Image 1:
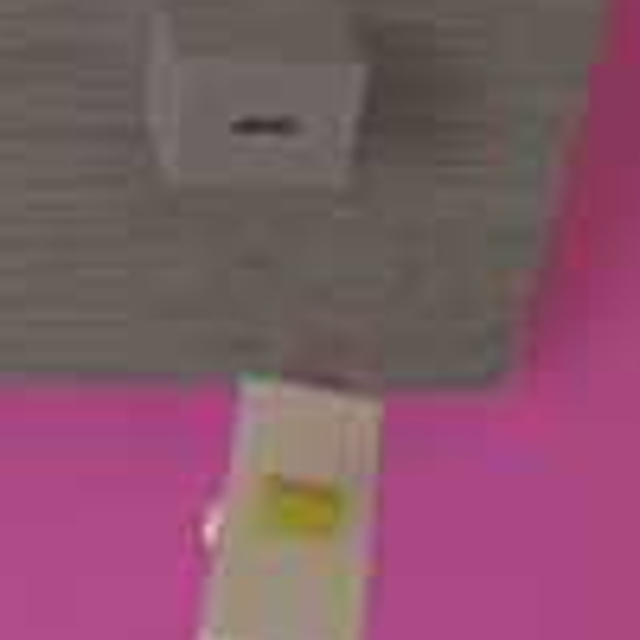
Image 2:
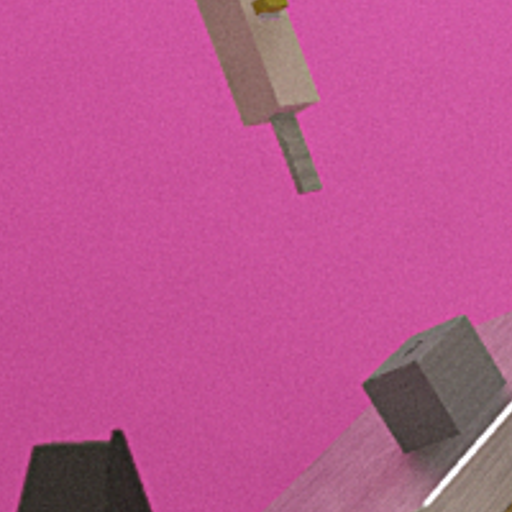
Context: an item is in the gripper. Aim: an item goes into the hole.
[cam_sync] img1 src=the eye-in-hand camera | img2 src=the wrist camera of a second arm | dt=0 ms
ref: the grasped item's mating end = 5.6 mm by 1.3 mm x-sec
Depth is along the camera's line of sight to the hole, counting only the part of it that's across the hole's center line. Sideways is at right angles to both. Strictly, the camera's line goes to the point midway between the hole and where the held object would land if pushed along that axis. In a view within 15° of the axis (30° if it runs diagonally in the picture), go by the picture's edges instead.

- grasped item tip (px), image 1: (315, 340)
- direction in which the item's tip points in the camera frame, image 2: [0.35, 0.93, 0.10]
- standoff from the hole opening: 30 mm
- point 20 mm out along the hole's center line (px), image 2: (349, 245)
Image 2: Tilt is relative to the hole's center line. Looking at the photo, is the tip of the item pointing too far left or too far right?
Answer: It's pointing too far left.
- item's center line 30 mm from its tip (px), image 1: (284, 582)
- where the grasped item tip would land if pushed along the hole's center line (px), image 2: (407, 347)
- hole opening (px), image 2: (412, 347)
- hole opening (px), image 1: (268, 127)
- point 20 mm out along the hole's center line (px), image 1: (313, 245)
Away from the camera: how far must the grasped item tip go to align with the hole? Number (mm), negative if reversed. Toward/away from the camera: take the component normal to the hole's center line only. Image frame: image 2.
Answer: -3
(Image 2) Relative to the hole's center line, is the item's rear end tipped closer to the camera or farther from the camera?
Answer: farther
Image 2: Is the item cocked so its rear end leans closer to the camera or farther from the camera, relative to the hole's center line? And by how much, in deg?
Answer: farther, 11°
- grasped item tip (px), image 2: (311, 191)
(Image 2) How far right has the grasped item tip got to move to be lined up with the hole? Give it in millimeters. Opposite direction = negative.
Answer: 1
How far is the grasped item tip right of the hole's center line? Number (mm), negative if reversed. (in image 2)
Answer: -1
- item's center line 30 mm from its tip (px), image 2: (244, 14)
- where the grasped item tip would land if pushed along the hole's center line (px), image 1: (246, 148)
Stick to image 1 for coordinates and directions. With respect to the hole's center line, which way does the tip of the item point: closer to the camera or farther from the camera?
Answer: farther
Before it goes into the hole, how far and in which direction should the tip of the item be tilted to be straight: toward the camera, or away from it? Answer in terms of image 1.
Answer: 8° toward the camera
